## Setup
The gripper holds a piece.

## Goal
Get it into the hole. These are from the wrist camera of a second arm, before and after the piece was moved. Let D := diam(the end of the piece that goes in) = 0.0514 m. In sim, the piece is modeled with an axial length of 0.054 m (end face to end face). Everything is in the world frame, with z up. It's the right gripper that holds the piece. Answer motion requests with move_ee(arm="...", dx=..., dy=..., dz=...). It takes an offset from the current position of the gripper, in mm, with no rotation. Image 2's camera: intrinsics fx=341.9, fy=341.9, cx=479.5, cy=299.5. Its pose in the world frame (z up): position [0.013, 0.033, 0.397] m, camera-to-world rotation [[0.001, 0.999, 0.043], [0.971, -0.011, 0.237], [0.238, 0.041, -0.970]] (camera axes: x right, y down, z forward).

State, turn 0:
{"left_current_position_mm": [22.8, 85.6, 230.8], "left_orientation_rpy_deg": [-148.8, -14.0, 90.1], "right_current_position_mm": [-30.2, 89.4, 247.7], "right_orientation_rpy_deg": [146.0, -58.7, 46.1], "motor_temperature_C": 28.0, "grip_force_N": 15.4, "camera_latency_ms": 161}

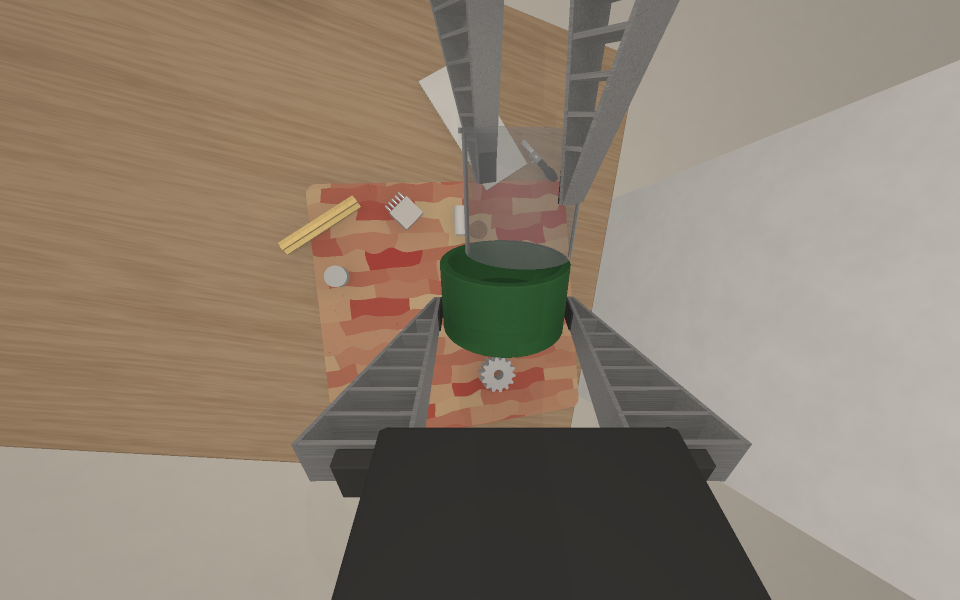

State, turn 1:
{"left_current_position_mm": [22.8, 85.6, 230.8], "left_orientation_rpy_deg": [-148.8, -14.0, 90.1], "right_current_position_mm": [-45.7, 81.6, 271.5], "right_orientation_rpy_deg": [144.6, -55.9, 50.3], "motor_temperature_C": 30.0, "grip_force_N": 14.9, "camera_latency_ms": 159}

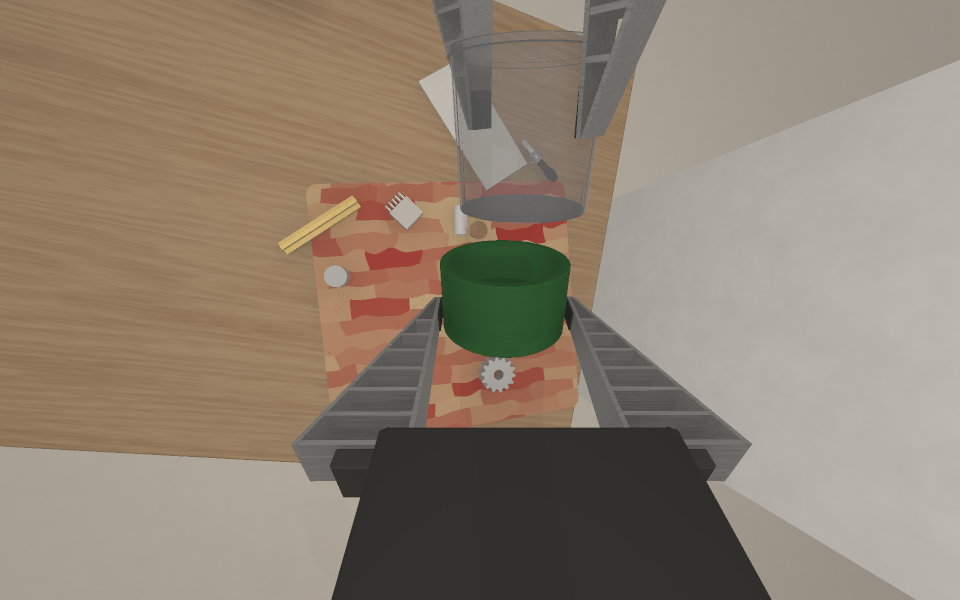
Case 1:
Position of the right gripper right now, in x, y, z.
[-45.7, 81.6, 271.5]
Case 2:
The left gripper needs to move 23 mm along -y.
move_ee(arm="left", dx=0.0, dy=-23.0, dz=0.0)
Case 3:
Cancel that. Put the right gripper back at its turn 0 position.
move_ee(arm="right", dx=15.5, dy=7.8, dz=-23.8)
